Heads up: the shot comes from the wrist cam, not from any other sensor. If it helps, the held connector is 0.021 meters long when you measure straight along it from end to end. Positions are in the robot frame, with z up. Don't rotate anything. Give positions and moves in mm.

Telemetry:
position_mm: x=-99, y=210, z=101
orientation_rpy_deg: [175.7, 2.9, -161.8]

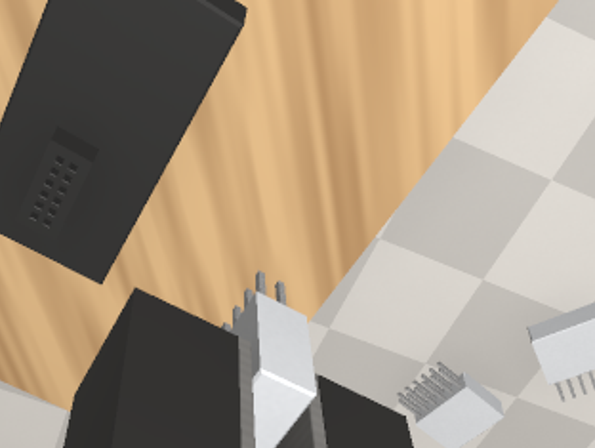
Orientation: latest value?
[175.7, 2.9, -161.8]
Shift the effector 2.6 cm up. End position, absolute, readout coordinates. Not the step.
x=-99, y=210, z=127
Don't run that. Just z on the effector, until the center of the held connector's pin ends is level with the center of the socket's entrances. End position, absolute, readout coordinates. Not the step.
x=-99, y=210, z=38
